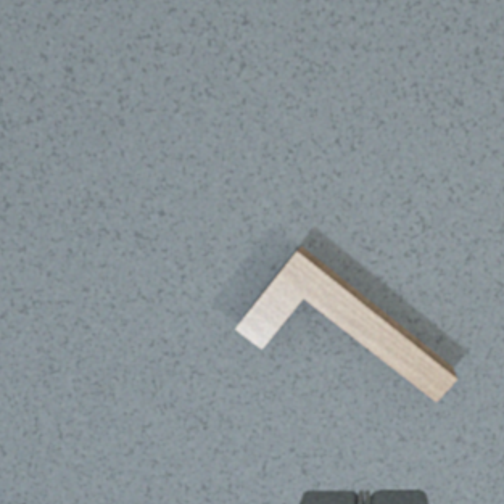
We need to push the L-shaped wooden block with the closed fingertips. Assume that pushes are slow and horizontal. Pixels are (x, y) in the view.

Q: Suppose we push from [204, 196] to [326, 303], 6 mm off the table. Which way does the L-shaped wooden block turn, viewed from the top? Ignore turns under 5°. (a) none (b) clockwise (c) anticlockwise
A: a
